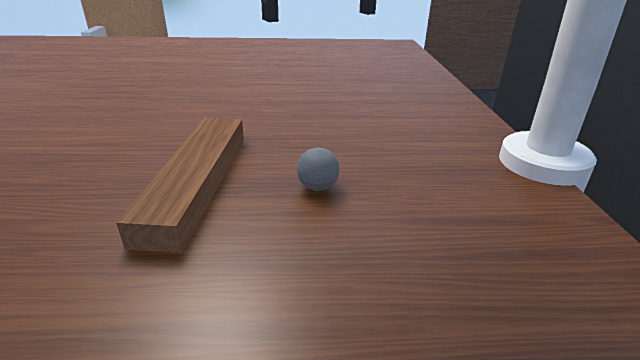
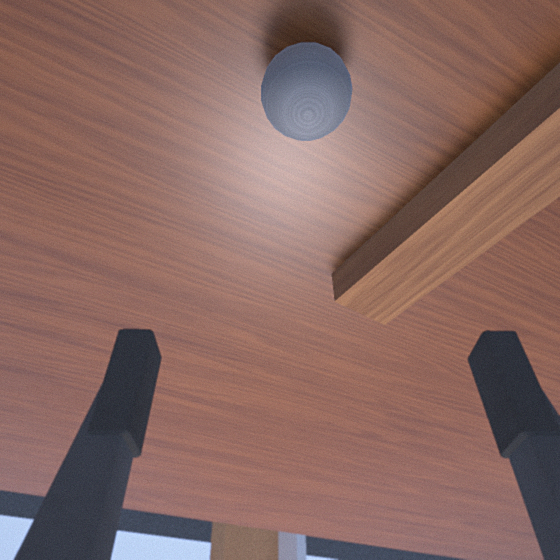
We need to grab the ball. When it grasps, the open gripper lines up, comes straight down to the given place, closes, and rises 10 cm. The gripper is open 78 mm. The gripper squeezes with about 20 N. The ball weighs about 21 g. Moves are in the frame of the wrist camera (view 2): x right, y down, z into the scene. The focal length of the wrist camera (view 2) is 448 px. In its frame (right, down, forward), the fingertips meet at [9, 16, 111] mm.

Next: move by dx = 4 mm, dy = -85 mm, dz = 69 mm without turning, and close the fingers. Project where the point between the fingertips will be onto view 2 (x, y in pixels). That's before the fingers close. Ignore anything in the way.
[312, 108]

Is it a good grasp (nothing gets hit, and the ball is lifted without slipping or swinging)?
No

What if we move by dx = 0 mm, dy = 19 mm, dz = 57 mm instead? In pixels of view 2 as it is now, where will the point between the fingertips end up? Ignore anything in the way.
[303, 373]

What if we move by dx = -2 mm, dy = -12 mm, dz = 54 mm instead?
[299, 290]
